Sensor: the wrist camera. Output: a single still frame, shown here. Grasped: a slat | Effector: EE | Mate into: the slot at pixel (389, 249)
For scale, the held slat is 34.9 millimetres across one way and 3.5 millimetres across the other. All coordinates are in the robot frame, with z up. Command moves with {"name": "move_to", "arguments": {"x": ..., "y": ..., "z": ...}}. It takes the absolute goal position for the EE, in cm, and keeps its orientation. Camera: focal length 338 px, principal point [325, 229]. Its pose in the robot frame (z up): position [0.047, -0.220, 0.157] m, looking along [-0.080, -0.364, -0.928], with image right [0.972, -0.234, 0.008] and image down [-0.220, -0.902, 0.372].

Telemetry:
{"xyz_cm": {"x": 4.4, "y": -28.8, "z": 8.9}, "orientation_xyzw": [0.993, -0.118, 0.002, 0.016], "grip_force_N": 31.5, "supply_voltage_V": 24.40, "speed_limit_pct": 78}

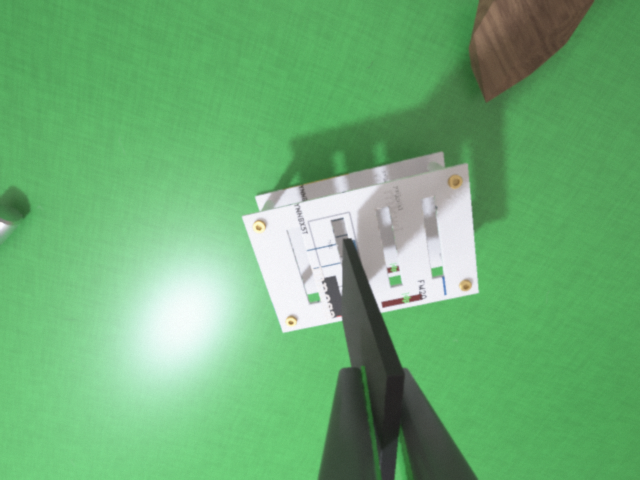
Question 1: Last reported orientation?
[0.993, -0.118, 0.002, 0.016]
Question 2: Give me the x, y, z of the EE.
{"x": 4.4, "y": -28.8, "z": 8.9}
